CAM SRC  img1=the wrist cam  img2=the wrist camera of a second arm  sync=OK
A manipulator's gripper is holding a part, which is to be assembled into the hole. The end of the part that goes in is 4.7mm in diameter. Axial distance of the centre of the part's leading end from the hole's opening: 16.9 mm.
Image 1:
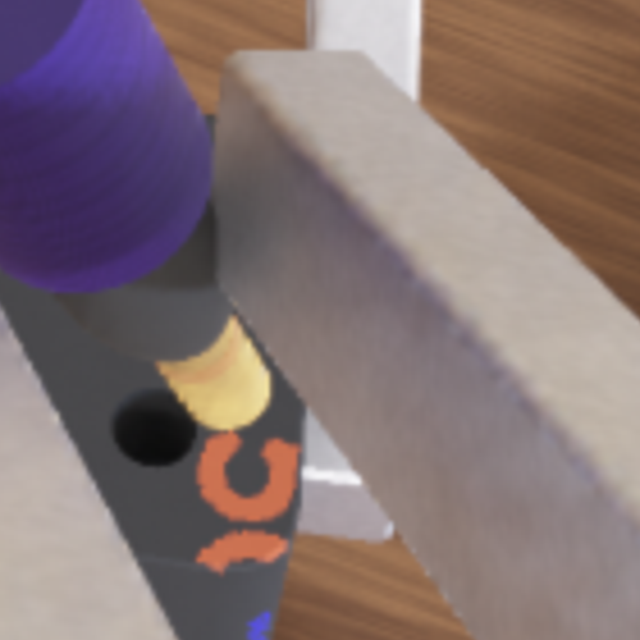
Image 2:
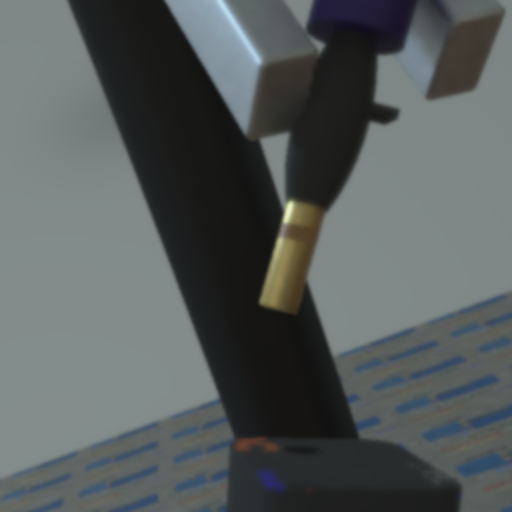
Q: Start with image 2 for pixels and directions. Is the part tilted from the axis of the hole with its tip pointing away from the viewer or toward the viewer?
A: Toward

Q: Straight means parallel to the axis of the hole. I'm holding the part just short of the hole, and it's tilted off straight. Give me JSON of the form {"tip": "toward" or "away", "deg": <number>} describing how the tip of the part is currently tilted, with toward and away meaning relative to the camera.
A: {"tip": "toward", "deg": 6}

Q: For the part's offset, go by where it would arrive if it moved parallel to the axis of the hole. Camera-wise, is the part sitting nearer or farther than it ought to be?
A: farther

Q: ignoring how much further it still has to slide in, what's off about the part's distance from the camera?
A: it's too far

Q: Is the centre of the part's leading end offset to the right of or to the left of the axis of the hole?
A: Left

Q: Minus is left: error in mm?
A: -4.1 mm

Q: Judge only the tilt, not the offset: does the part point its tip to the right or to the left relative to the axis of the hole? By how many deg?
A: 13 deg left

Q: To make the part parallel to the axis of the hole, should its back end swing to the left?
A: Yes

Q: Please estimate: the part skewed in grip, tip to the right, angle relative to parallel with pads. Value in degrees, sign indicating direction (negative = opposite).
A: -27
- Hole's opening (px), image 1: [153, 427]
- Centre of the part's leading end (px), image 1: [225, 387]
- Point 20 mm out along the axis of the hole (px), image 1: [163, 303]
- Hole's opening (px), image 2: [303, 450]
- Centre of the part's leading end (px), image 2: [277, 309]
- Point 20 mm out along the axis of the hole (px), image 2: [314, 284]
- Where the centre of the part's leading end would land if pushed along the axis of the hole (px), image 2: [270, 445]
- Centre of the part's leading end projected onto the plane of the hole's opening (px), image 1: [212, 486]
